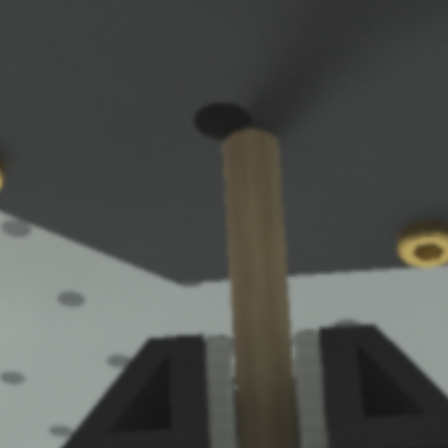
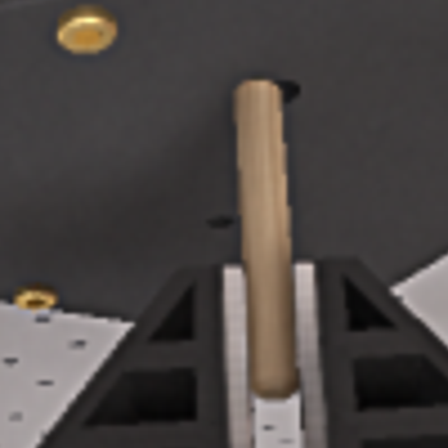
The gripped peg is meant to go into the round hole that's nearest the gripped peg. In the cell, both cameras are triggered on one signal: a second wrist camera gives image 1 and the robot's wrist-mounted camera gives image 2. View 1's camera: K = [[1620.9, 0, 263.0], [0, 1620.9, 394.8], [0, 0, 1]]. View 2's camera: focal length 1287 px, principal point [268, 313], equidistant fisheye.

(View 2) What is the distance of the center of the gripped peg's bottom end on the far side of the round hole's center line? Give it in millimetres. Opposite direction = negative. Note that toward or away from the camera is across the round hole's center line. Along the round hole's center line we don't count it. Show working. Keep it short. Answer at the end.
View 2: tip at [256, 88], round hole at [277, 92]
View 1: tip at [250, 139], round hole at [223, 121]
Let g be the gap along the axis, d the offset away from view 2's camera, and s the offset to the right in view 2
s ≈ -2.0 mm
In view 2 it looks -0.8 mm out along the axis: 0.84 g + 0.54 d = -0.8
In view 1 it looks 1.3 mm out along the axis: 0.77 g - 0.63 d + 0.09 s = 1.3
Solving: g = 0.3 mm, d = -2.0 mm
So: -2.0
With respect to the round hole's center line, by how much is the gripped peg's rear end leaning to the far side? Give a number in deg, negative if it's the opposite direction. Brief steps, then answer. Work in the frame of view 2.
If it were straight, the gripped peg would be seen about 57° from end-on
It's seen about 54° from end-on
Its rear end leans 57 - 54 = 3° to the near side, so its tip points to the far side
So: -3
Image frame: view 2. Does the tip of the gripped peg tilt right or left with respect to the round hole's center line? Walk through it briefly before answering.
Tip at [256, 88]
30 mm back along its center line: [273, 355]
If it were straight, that would be at [297, 360]
The difference has a component of 22.8 px left
At about 10.92 px/mm, that's 22.8 / 10.92 = 2.1 mm
Its rear end leans asin(2.1 / 30) = 4° that way, so its tip points right
So: Right
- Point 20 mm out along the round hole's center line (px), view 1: [214, 328]
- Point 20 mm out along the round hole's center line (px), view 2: [304, 266]
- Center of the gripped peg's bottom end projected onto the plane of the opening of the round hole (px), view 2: [256, 85]
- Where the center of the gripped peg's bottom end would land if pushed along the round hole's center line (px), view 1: [250, 136]
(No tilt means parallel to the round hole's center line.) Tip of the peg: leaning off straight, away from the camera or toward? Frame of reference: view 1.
Toward
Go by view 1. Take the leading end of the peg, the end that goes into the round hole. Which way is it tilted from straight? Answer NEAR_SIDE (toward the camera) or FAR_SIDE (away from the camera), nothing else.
NEAR_SIDE
